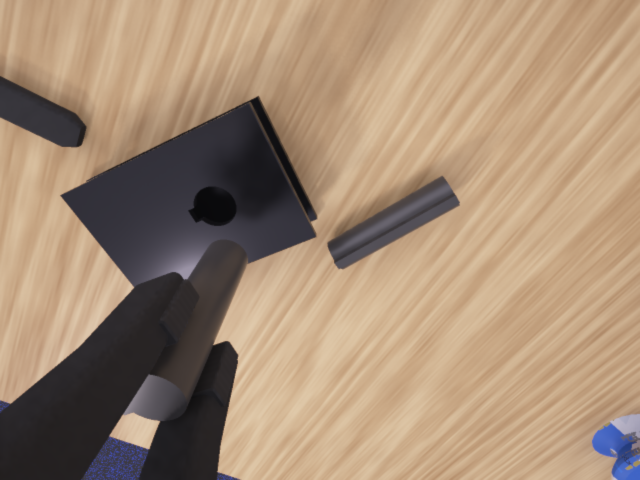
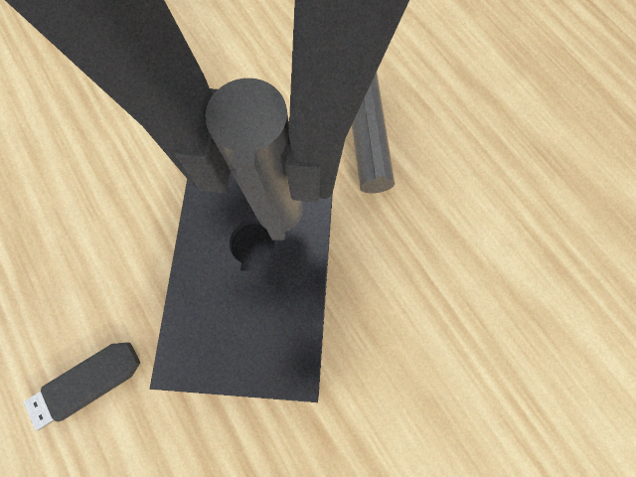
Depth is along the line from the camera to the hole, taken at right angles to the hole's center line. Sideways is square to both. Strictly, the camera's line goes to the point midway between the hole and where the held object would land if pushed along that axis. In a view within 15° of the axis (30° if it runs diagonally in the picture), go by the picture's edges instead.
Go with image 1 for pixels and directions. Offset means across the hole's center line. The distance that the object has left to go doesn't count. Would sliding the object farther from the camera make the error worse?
Yes
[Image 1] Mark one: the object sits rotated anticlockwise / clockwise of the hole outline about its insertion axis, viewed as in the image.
anticlockwise
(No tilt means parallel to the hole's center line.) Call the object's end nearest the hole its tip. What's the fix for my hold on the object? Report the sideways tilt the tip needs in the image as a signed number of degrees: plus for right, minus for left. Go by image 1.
-2°
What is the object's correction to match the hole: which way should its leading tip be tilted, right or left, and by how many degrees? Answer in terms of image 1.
Left, 2 degrees
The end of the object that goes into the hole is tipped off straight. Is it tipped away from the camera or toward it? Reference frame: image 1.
toward
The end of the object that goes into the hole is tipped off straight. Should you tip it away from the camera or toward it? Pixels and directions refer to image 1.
away
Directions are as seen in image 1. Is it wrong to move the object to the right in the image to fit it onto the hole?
Yes
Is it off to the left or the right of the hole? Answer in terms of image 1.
right
